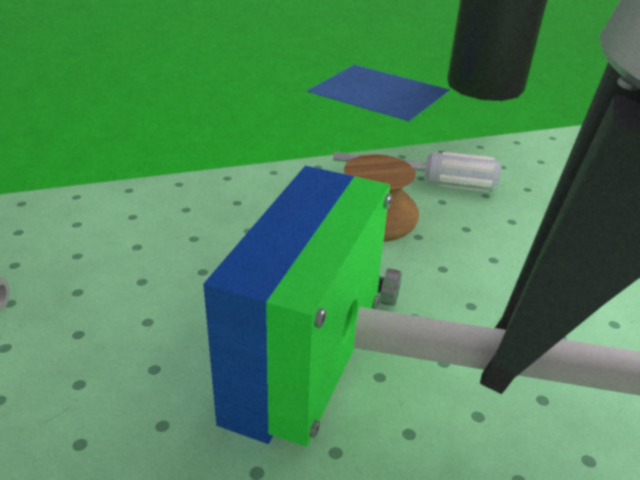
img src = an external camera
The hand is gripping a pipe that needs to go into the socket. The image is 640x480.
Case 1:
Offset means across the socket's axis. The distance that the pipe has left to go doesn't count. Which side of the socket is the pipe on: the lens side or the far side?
the lens side

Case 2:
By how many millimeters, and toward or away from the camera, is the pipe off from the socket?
20.0 mm toward the camera.

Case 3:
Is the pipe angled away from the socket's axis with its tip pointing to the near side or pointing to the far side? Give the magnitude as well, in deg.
Near side, 7.7 degrees

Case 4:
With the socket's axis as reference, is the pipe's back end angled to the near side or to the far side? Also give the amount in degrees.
Far side, 7.7 degrees

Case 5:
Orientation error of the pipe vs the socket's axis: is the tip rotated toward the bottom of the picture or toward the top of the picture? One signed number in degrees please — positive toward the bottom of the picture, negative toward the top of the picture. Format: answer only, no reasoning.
6.9

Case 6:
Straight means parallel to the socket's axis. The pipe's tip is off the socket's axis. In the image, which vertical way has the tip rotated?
Down

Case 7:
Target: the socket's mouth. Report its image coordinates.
(350, 321)

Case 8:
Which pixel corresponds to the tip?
(356, 327)

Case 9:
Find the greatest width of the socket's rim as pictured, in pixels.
39 px

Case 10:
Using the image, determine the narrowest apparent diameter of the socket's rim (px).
8 px

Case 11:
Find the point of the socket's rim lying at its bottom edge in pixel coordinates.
(344, 340)

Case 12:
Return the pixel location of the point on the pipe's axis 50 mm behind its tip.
(485, 348)

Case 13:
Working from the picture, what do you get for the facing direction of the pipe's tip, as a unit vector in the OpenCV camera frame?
[-0.98, -0.14, 0.13]

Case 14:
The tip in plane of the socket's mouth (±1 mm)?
No

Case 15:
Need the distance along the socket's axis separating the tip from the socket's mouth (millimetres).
7.4 mm

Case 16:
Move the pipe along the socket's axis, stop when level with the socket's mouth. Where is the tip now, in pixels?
(339, 322)
